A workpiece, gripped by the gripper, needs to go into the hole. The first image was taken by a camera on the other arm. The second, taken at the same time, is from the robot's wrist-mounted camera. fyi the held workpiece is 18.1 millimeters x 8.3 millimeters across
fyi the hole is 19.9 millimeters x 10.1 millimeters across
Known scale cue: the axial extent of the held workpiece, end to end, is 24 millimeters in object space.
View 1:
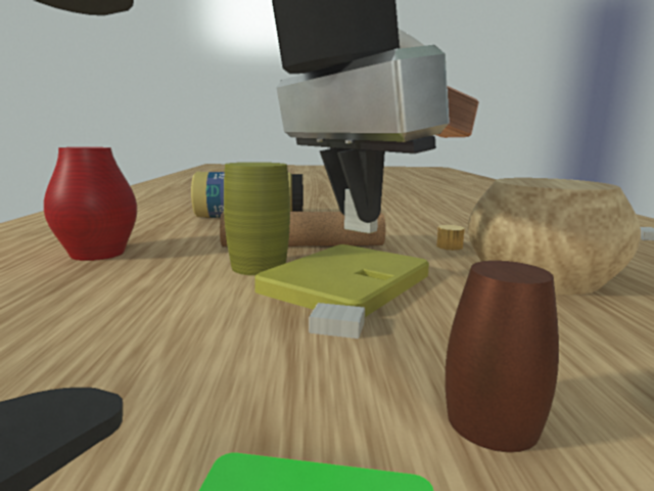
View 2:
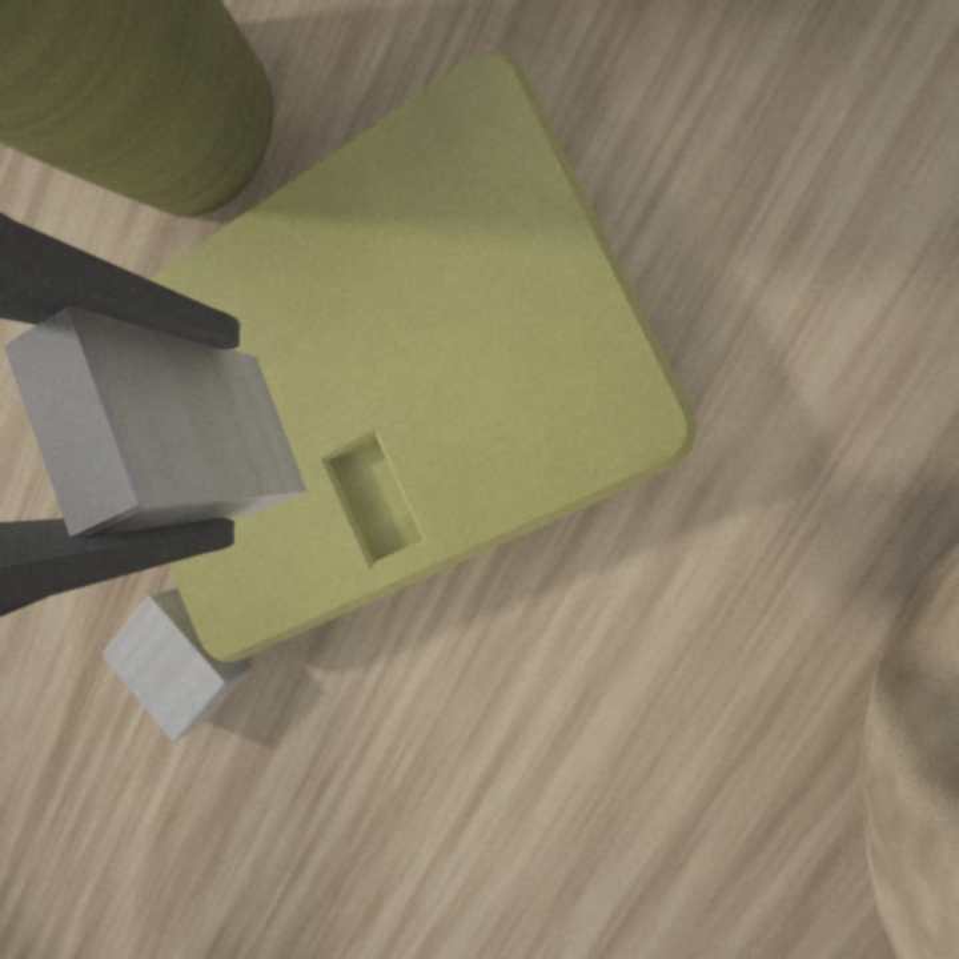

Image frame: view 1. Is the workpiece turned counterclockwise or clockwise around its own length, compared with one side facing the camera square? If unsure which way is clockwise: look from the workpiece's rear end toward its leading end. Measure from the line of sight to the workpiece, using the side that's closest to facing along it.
clockwise

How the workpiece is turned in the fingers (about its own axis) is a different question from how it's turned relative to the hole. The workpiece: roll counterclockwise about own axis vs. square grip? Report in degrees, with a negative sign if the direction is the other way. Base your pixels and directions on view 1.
+25

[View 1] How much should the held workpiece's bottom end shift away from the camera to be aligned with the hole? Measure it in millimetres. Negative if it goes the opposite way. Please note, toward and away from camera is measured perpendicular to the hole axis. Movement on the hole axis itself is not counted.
-5

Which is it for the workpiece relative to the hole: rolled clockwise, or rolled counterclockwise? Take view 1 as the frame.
clockwise
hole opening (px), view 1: (374, 274)
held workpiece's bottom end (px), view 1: (360, 230)
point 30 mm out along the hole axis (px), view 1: (376, 225)
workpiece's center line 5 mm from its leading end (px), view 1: (360, 222)
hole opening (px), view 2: (372, 499)
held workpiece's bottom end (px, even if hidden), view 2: (257, 436)
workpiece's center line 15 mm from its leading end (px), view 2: (160, 429)
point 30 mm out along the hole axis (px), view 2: (265, 517)
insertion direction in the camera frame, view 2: [0.24, -0.04, 0.97]
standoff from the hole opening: 26 mm
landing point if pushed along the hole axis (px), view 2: (350, 443)
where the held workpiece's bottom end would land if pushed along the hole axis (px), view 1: (359, 270)

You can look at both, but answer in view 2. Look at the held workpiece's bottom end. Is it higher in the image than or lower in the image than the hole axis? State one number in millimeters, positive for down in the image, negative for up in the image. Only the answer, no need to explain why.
-10

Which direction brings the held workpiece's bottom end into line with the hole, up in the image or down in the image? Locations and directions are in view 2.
down
